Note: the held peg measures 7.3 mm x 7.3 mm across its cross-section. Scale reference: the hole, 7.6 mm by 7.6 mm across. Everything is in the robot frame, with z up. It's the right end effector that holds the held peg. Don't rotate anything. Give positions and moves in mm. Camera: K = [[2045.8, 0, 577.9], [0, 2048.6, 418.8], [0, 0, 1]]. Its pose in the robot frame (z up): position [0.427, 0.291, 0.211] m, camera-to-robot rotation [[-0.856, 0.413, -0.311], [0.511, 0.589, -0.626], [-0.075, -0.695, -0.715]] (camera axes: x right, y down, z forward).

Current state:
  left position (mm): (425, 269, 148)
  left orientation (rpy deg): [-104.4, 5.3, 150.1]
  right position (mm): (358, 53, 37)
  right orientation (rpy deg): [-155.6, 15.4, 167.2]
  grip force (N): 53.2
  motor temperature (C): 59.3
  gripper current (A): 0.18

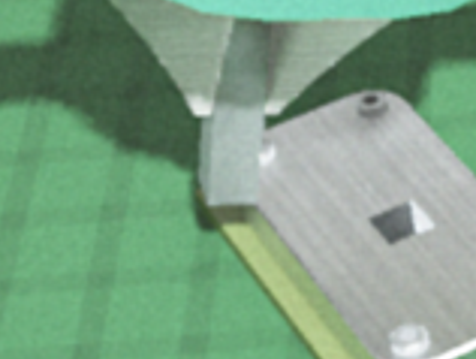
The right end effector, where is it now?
(358, 53, 37)
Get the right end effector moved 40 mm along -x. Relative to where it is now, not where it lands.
(-40, 0, 0)
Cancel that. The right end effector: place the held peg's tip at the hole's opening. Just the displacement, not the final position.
(-22, 12, -9)
